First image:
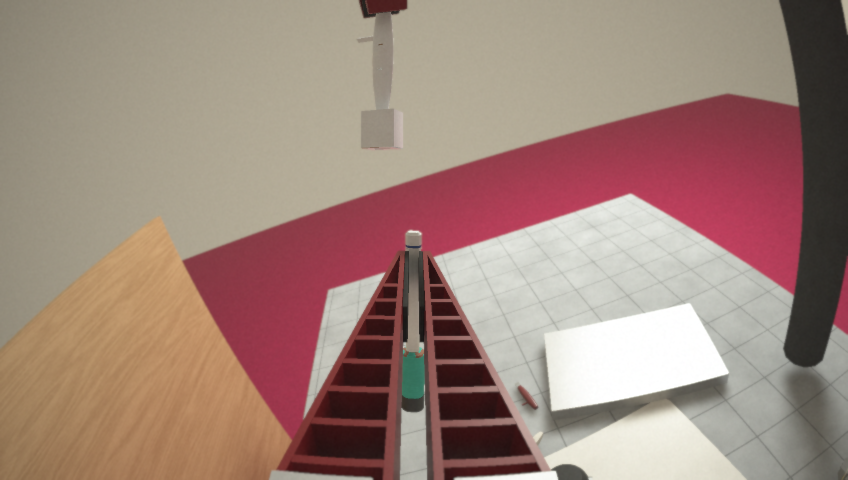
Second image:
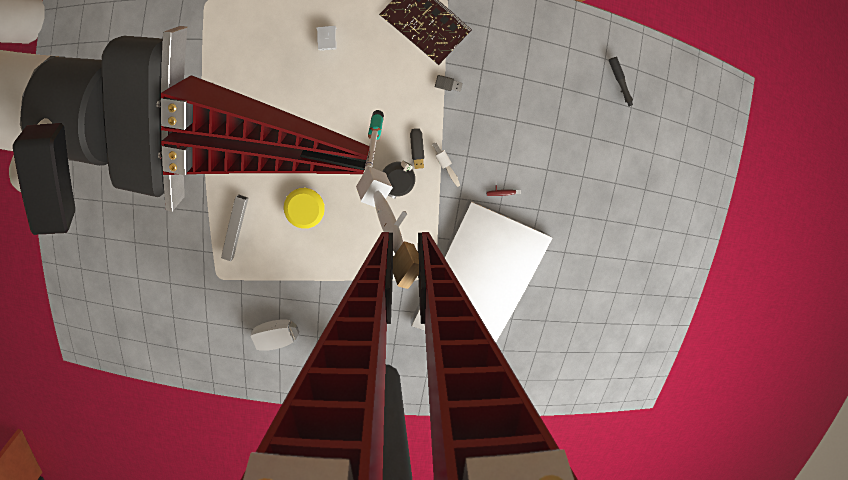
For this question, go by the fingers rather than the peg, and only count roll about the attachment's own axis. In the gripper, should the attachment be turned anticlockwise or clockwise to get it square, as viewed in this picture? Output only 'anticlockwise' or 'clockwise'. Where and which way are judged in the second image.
anticlockwise

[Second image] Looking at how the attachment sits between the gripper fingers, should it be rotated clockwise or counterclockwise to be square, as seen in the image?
Counterclockwise

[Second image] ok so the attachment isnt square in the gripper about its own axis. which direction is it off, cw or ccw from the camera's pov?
cw

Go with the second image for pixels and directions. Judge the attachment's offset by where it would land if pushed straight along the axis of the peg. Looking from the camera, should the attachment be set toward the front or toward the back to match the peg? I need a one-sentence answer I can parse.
It should be set toward the back.

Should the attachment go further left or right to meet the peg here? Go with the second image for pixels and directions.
left

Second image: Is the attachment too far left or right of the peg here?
right

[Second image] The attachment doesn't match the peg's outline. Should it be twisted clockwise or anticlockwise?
anticlockwise

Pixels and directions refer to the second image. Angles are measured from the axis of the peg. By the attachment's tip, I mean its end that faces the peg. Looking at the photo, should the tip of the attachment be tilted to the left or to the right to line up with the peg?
To the right.

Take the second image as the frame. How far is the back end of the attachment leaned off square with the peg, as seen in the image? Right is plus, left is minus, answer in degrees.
16°

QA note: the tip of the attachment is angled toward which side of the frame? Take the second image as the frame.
Left
